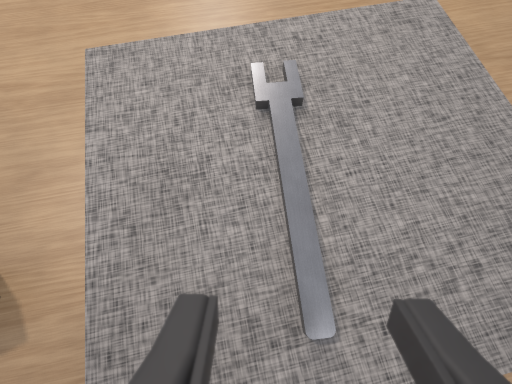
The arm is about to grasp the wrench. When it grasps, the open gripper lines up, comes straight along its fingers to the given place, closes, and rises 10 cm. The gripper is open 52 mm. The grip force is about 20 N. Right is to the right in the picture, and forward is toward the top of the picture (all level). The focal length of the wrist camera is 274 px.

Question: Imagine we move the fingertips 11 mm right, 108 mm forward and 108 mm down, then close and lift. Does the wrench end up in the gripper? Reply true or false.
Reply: true

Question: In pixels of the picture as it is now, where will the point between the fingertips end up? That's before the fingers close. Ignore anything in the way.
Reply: (286, 163)

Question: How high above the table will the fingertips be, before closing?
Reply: 7 mm

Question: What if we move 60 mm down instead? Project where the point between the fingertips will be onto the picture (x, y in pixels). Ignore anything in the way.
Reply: (283, 307)

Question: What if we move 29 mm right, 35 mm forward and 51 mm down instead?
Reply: (337, 236)

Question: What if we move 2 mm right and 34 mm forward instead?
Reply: (302, 204)

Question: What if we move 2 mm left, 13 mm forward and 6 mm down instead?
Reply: (291, 269)

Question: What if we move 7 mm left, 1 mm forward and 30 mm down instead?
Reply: (273, 305)

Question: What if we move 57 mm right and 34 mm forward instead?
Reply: (459, 204)

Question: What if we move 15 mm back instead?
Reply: (307, 366)

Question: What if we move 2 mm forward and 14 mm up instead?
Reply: (312, 304)
